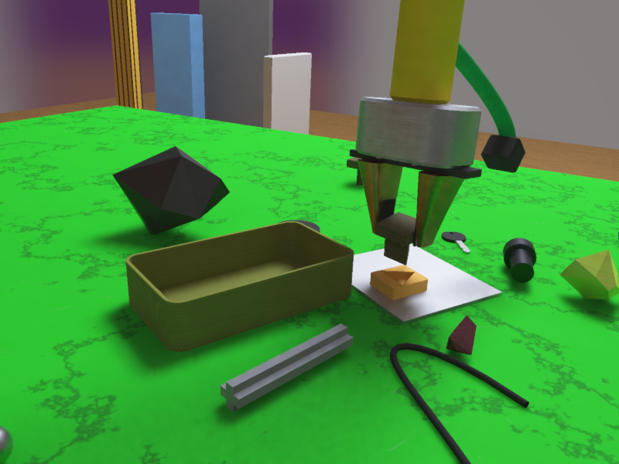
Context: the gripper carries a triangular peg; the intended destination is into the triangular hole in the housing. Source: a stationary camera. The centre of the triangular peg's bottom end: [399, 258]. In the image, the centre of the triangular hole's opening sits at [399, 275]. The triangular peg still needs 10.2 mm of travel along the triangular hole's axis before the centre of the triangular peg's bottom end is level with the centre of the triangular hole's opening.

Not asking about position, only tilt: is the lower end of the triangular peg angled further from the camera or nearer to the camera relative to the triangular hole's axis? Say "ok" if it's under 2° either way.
further

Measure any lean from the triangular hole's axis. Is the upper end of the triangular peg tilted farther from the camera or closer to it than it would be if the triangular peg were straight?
closer

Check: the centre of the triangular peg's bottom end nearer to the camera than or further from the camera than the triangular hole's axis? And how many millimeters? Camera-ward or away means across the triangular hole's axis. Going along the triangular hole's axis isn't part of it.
11.9 mm further

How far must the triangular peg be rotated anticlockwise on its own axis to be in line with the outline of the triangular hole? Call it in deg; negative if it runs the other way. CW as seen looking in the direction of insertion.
-16

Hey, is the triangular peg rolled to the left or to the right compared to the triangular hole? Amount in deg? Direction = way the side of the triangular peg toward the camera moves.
16° right

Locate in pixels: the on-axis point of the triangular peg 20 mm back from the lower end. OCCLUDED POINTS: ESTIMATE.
[401, 238]

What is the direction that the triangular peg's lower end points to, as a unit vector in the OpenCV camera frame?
[0.01, 0.89, 0.46]

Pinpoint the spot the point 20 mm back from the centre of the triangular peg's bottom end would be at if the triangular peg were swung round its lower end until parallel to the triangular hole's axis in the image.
[401, 236]

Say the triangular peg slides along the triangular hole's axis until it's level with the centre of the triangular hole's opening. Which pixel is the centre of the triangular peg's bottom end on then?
[398, 269]
